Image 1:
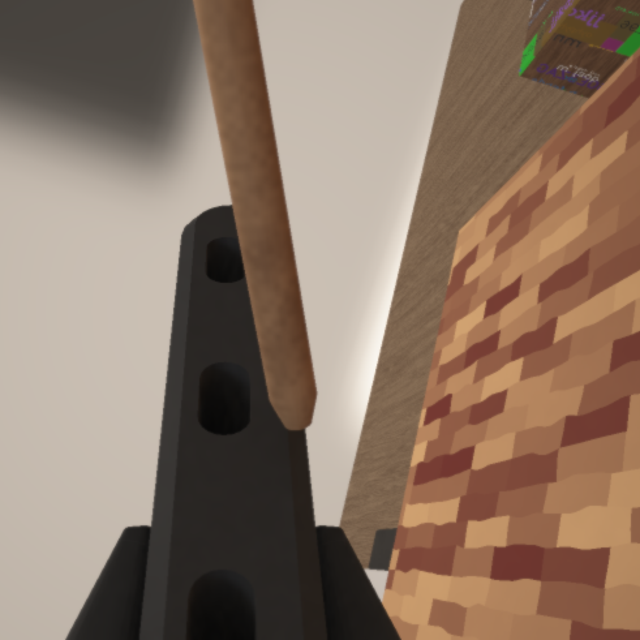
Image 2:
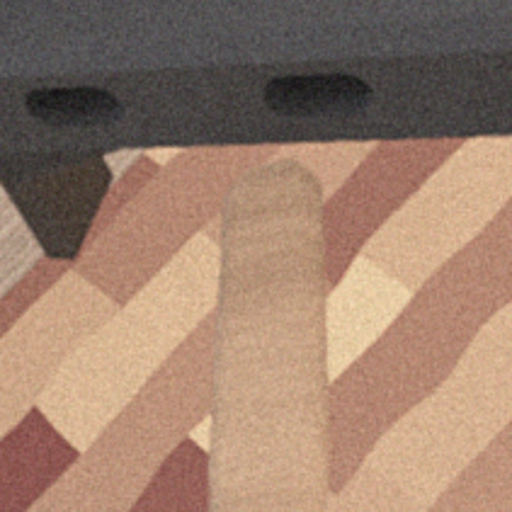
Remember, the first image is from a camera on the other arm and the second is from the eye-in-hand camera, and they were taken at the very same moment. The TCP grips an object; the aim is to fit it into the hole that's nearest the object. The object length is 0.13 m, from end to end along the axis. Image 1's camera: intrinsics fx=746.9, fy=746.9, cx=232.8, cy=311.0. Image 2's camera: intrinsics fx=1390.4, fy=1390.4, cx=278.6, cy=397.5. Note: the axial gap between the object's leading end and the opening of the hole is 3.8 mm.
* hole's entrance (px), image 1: x=224, y=396
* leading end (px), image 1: x=296, y=414
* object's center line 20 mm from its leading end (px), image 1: x=266, y=244
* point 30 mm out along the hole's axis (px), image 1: x=222, y=173
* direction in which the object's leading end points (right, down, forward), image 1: [0.18, 0.91, 0.37]
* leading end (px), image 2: x=272, y=173
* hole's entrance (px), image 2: x=317, y=95
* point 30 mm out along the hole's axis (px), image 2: x=256, y=315
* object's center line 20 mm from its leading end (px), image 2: x=271, y=284
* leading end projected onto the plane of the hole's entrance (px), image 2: x=279, y=149
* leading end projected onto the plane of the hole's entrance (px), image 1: x=295, y=437
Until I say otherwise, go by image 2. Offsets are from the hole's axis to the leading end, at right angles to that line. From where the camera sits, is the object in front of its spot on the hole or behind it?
behind
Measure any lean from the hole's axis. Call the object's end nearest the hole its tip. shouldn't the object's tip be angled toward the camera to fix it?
yes
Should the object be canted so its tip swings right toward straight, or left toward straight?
Right
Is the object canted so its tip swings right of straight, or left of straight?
Left
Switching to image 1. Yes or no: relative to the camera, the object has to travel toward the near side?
No
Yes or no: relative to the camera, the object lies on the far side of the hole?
No
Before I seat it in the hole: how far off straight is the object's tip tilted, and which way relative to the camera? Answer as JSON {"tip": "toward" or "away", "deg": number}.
{"tip": "toward", "deg": 15}
